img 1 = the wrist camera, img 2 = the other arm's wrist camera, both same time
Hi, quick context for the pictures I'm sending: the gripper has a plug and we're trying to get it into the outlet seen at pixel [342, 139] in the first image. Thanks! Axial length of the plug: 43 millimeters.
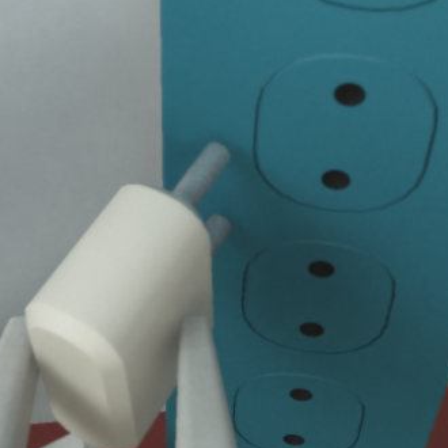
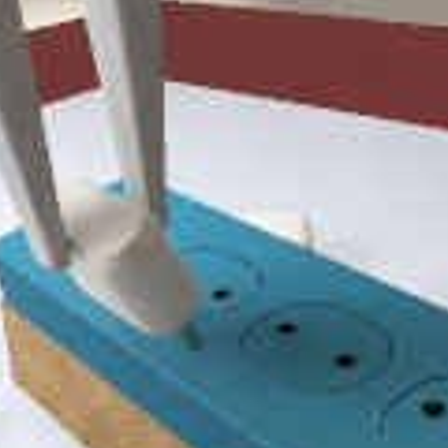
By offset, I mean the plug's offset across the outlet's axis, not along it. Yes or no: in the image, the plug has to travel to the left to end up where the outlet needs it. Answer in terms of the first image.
No
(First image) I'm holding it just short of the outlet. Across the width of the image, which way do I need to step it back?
To the right.
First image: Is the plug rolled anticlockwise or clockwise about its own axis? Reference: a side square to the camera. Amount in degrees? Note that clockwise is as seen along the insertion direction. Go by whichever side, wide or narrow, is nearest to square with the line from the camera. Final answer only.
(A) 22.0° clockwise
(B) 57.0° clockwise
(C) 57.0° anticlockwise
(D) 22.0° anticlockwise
D
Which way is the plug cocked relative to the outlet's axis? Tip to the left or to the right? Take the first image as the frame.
Right
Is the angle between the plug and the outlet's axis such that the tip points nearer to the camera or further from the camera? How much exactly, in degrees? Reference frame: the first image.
Nearer, 5.1°
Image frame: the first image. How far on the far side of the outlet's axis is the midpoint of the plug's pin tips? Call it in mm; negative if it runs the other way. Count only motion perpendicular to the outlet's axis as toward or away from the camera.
+13
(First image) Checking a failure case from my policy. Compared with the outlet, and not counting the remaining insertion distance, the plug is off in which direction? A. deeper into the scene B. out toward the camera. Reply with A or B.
A
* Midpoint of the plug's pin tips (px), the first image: (221, 187)
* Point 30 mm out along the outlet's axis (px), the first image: (333, 292)
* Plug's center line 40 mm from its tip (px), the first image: (86, 378)
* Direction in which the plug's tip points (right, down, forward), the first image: [0.50, -0.64, 0.59]
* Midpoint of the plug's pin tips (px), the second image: (170, 328)
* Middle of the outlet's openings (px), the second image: (198, 281)
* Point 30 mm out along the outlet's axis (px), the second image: (178, 178)
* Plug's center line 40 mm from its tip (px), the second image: (91, 223)
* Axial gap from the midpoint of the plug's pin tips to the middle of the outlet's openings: 1 mm
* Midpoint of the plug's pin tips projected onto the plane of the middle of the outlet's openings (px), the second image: (171, 333)
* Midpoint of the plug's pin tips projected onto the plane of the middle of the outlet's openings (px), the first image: (222, 181)
